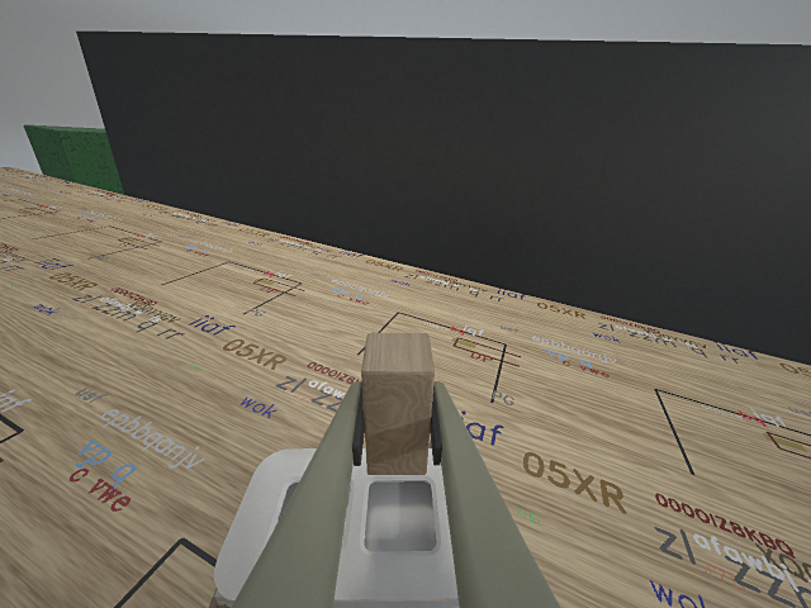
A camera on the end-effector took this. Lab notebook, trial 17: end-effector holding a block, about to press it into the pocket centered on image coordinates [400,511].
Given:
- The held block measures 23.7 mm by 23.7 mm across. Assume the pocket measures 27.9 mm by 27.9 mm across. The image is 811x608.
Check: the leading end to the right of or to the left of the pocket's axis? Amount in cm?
left, 0.2 cm

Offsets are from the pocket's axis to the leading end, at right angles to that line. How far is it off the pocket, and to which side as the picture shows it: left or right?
2 mm to the left

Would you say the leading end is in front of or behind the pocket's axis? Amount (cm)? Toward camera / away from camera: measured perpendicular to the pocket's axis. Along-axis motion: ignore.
behind, 1.5 cm

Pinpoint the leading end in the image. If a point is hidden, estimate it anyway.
(397,449)

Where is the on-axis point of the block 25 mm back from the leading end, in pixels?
(397,407)

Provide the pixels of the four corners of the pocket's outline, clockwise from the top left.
(369,479), (430,478), (437,549), (363,550)

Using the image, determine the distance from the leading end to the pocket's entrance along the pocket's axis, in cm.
1.9 cm

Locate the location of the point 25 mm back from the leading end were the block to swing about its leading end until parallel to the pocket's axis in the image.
(397,407)

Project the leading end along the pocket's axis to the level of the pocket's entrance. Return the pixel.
(396,477)
